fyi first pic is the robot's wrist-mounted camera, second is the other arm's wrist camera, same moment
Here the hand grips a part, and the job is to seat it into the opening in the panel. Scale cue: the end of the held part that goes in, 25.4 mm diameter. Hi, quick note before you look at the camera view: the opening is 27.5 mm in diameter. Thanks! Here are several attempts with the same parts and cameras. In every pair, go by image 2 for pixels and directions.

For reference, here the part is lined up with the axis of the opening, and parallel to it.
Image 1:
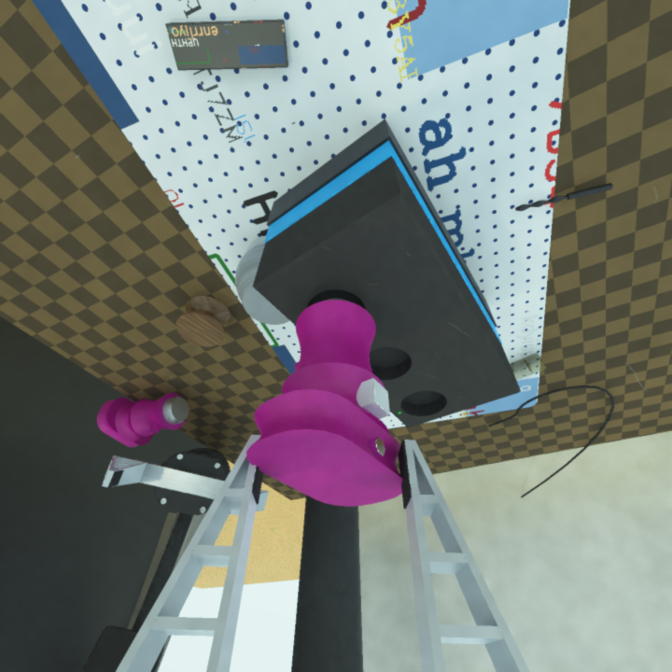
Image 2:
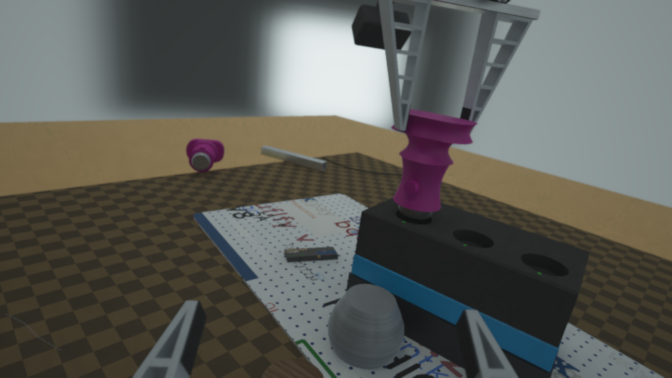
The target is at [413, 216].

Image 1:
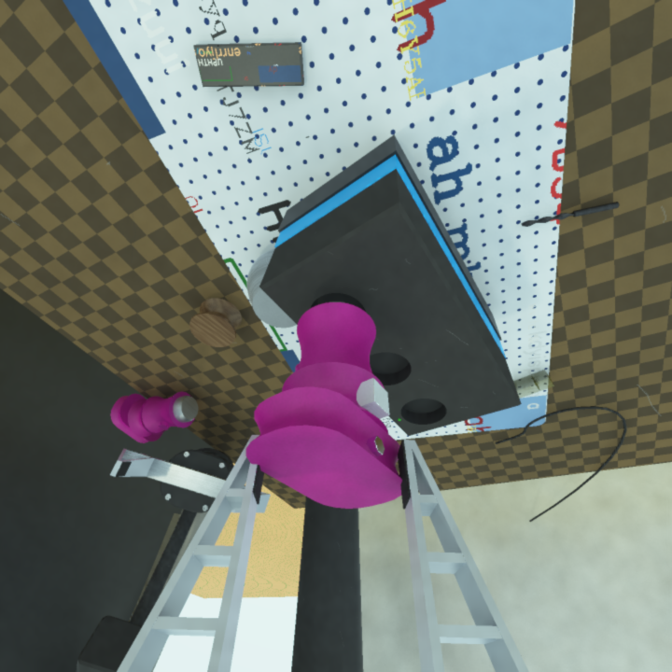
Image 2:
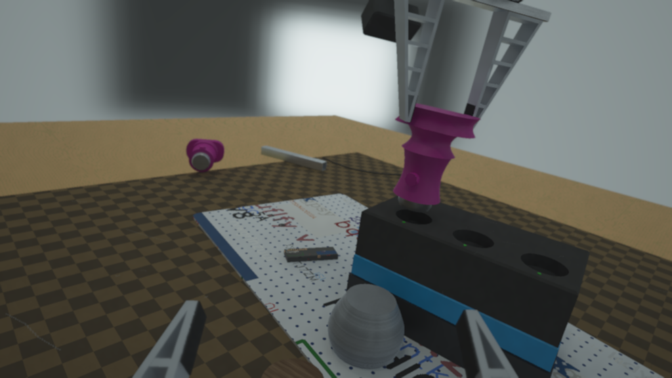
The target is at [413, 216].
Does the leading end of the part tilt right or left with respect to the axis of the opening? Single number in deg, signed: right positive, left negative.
-3
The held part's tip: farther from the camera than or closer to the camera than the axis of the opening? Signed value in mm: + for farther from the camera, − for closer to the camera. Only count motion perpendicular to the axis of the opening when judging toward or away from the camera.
2.9
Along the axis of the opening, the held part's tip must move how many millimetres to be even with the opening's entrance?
7.0 mm

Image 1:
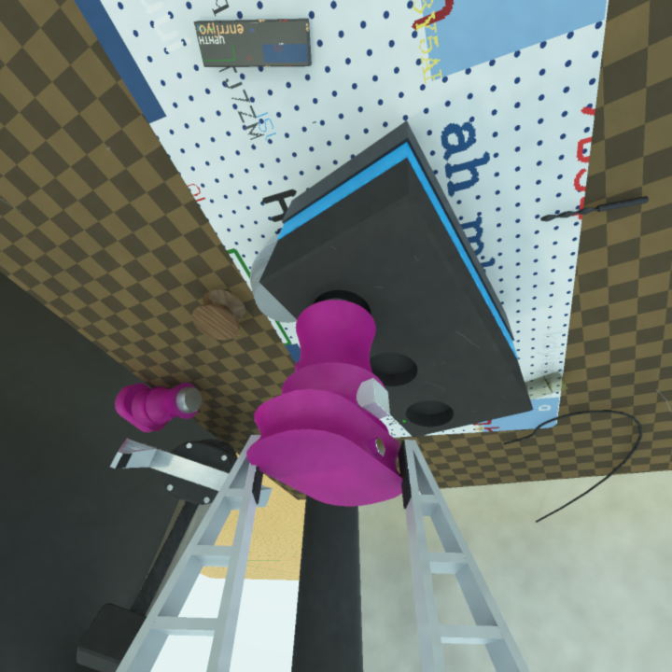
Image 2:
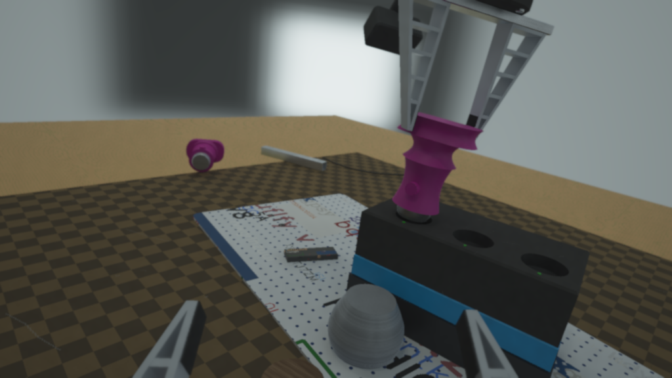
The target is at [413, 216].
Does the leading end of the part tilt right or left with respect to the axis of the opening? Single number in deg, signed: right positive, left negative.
-5
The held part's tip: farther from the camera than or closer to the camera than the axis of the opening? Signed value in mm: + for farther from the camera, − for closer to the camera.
-2.1
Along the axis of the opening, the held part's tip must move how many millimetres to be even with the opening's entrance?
1.3 mm

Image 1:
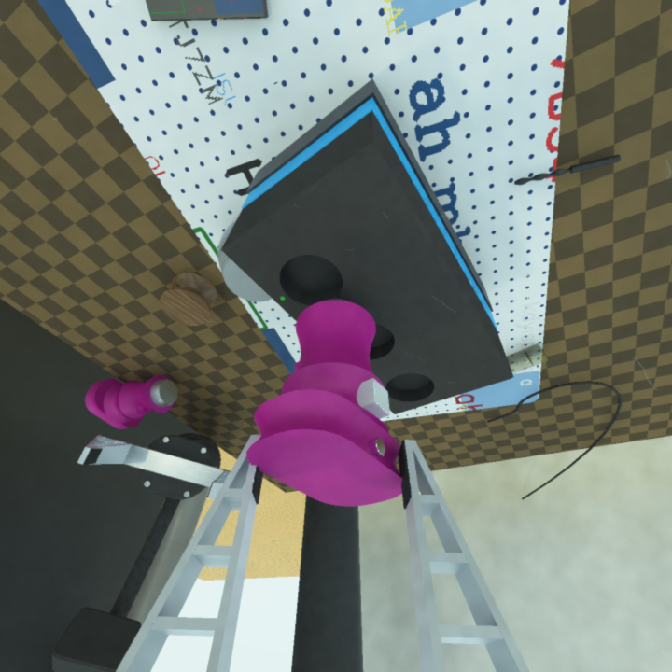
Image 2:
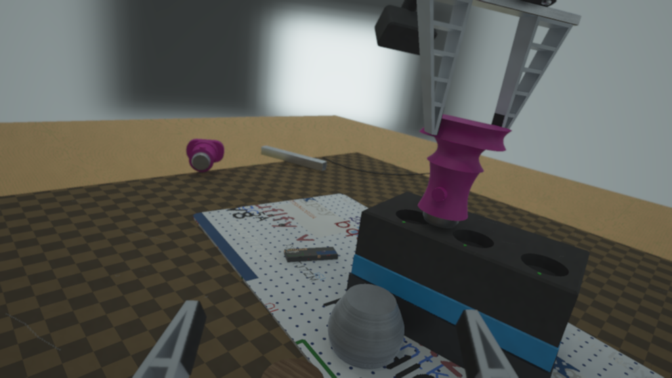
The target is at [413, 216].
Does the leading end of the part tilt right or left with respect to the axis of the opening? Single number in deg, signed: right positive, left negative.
-2
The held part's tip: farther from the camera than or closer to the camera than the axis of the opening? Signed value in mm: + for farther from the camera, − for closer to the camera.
-7.6
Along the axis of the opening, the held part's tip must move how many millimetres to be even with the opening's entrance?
3.6 mm
